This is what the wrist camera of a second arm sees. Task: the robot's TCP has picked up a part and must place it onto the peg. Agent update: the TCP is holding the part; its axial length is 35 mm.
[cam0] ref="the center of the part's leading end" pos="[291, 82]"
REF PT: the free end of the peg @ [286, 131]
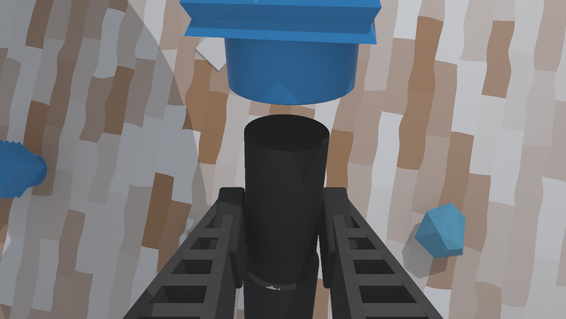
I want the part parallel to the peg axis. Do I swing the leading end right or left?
left
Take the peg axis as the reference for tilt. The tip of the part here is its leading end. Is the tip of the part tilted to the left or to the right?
The tip is tilted to the right.
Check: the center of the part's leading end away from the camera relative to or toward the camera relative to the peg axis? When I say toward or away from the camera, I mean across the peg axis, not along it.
away
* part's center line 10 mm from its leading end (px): [291, 33]
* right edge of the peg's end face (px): [329, 133]
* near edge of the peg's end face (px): [285, 151]
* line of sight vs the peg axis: 64 degrees
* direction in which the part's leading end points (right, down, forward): [0.00, 0.86, 0.51]
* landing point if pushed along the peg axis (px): [289, 127]
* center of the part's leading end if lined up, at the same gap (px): [289, 85]
